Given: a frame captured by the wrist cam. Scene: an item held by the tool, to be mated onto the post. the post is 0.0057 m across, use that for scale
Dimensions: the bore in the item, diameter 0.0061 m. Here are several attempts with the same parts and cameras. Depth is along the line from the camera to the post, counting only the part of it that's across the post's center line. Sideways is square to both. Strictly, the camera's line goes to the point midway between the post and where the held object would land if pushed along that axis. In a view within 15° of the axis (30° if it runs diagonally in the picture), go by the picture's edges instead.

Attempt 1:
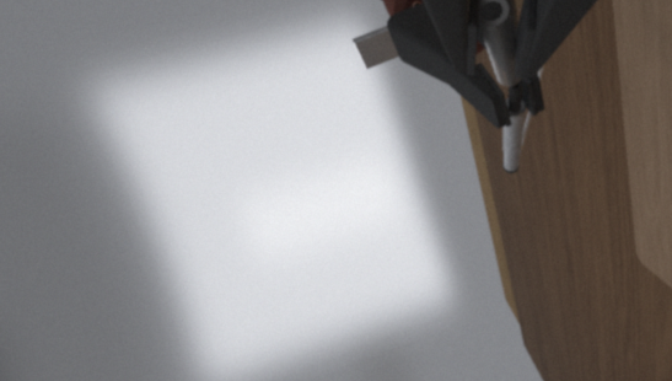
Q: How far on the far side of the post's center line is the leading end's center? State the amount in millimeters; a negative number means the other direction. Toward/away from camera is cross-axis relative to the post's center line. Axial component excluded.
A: -1.2
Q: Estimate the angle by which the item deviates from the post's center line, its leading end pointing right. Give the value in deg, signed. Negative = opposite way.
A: +8
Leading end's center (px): x=509, y=74
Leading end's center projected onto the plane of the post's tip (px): x=509, y=87

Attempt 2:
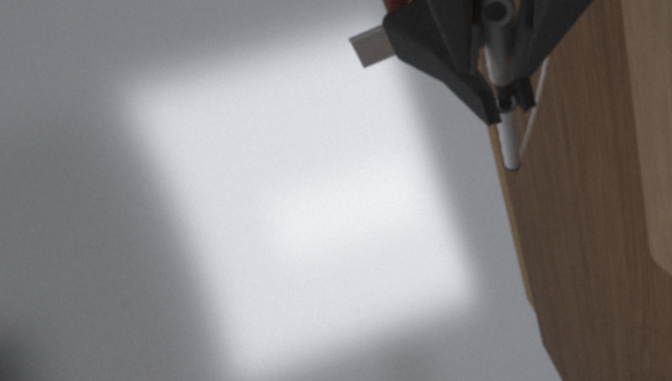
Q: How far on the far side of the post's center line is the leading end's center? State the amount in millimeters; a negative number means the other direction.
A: -0.2
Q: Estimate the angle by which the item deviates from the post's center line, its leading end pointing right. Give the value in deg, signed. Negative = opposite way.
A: -1
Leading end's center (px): x=502, y=73
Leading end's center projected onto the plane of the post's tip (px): x=502, y=80

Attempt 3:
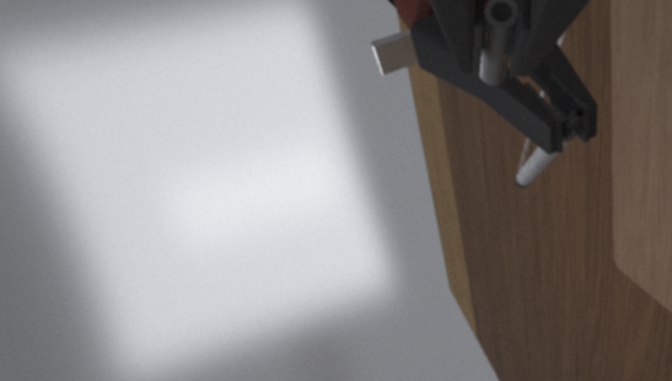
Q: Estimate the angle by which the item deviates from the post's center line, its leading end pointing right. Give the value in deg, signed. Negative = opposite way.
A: +2
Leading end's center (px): x=492, y=73
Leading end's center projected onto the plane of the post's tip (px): x=492, y=75

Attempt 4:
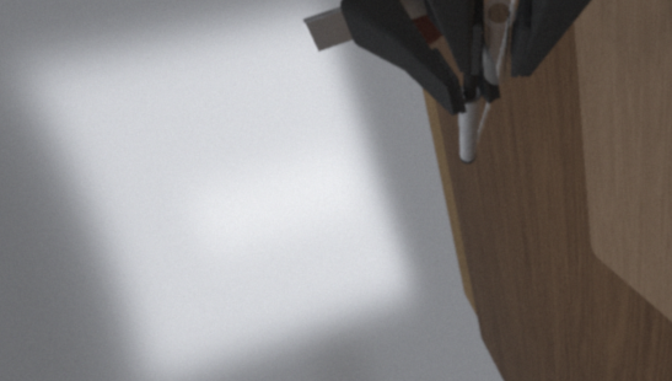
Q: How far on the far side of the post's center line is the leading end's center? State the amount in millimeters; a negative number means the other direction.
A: -2.8
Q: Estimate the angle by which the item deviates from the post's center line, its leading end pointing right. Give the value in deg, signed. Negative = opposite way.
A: +3
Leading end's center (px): x=497, y=72
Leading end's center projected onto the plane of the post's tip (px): x=496, y=79

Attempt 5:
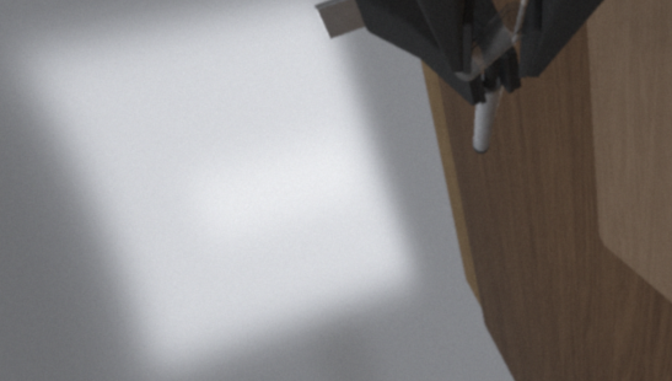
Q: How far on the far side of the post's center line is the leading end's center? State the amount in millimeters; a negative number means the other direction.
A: -5.1
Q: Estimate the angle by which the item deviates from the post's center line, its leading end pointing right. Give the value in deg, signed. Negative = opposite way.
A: -21
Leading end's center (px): x=465, y=68
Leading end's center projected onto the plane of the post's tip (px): x=465, y=70

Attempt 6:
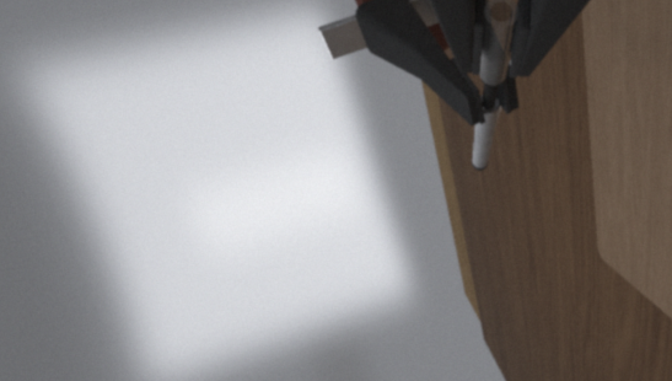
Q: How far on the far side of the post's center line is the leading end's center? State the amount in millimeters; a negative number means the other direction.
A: 0.0
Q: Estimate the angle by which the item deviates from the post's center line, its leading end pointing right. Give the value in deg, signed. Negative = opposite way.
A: 0
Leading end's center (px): x=492, y=73
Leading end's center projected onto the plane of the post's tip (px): x=491, y=81

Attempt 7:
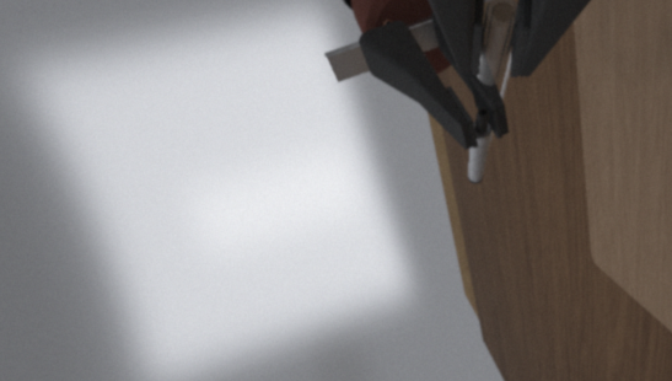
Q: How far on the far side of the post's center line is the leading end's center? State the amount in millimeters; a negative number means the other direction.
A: +4.9
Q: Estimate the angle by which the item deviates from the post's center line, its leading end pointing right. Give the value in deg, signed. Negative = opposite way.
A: -2
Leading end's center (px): x=489, y=73
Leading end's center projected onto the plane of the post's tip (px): x=486, y=100

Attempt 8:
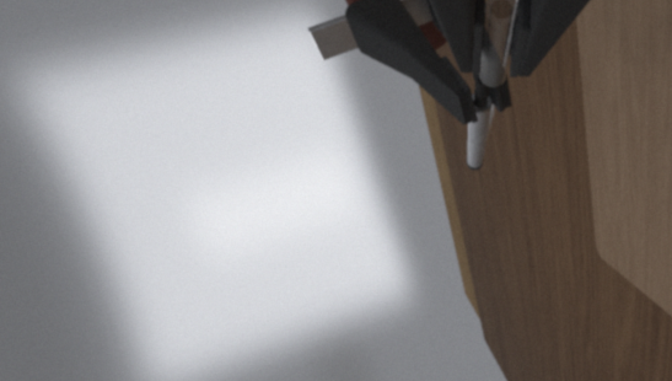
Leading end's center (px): x=492, y=75
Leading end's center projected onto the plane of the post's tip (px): x=491, y=80
